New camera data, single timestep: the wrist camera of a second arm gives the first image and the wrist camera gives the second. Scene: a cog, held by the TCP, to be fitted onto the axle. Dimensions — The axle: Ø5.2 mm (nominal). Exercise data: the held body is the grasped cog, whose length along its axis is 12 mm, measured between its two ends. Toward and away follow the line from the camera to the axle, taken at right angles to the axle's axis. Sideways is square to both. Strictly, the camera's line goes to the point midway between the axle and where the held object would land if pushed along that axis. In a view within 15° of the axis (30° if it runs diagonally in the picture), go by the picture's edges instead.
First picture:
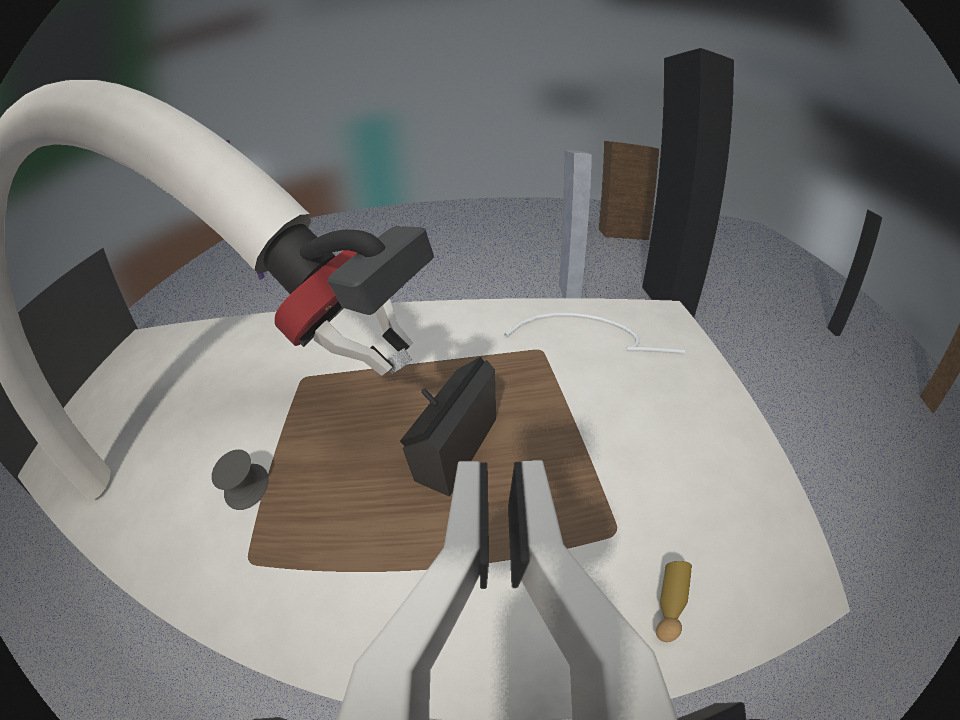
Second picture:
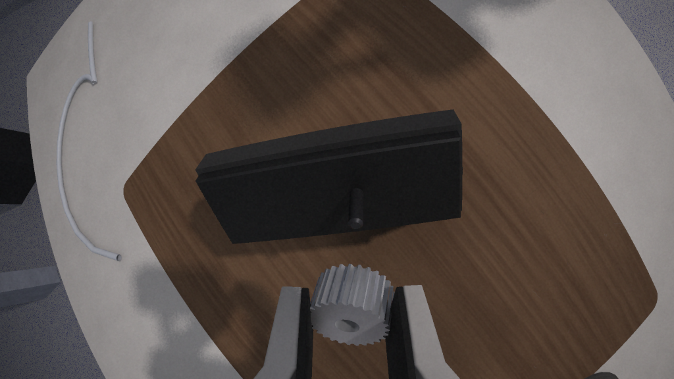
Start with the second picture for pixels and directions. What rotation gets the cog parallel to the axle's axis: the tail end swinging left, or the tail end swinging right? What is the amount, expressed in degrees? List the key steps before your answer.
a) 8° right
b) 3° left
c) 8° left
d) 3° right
Leading end at (355, 289)
10 mm back along its center line: (348, 320)
If it were straight, that would be at (354, 321)
The difference has a component of 5.7 px left
At about 3.97 px/mm, that's 5.7 / 3.97 = 1.4 mm
Its tail end leans asin(1.4 / 10) = 8° that way, so its leading end points right
So: a

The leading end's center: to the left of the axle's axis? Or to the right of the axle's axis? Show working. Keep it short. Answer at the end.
Leading end at (355, 289), axle at (355, 225)
Gap along the axis ≈ 26.8 mm
Pushed straight on, it lands at (358, 221)
Its miss has a component of 2.4 px right
Scale that way ≈ 3.03 px/mm
Offset = 2.4 / 3.03 = 0.8 mm
So: Right

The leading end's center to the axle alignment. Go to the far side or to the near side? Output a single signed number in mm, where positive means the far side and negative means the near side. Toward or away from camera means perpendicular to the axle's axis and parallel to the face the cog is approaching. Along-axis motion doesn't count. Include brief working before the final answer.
The second picture: leading end at (355, 289), axle at (355, 225)
The first picture: leading end at (401, 366), axle at (422, 389)
Let g be the gap along the axis, d the offset away from the second picture's camera, and s the offset to the right in the second picture
s ≈ 0.8 mm
In the second picture it looks 17.4 mm out along the axis: 0.7 g + 0.71 d = 17.4
In the first picture it looks 26.0 mm out along the axis: 0.98 g + 0.16 d - 0.07 s = 26.0
Solving: g = 26.9 mm, d = -2.0 mm
So: 2.0
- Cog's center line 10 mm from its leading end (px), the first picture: (395, 356)
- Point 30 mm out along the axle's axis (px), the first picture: (399, 363)
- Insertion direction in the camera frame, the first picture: [0.63, 0.74, 0.22]
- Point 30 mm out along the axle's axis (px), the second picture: (352, 302)
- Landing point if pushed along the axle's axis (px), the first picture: (422, 390)

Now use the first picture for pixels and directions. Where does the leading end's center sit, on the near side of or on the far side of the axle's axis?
Near side
